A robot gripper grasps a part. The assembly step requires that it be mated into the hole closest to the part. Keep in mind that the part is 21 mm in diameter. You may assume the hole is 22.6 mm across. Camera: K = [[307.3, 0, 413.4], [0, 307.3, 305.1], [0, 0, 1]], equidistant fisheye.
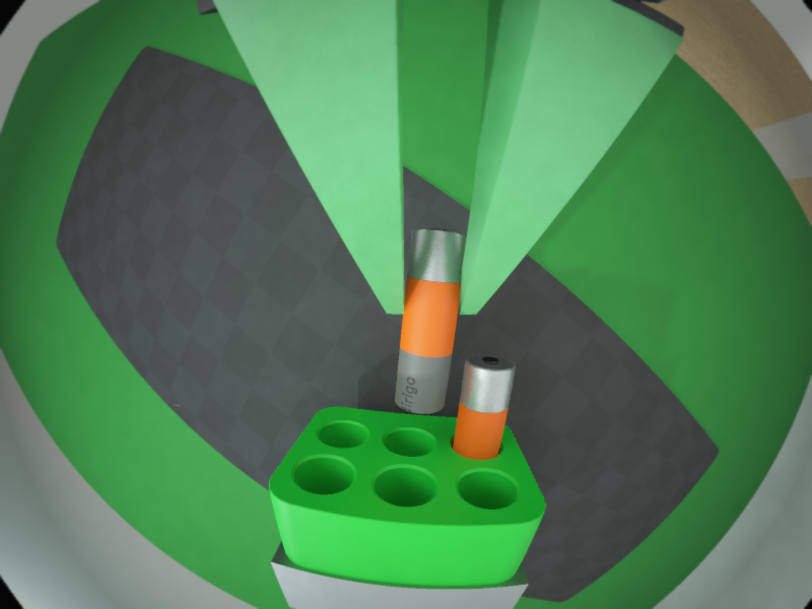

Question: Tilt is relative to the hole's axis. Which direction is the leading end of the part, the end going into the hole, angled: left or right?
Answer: left
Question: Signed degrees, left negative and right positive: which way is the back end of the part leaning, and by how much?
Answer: +2°
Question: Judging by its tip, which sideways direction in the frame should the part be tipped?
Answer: Right
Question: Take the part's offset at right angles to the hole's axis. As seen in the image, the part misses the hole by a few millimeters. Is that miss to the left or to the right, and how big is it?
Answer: To the right, 3 mm
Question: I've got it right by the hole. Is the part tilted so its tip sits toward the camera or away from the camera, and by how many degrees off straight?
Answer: Tip away from the camera, 2°
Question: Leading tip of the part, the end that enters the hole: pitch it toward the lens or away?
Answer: Toward the lens
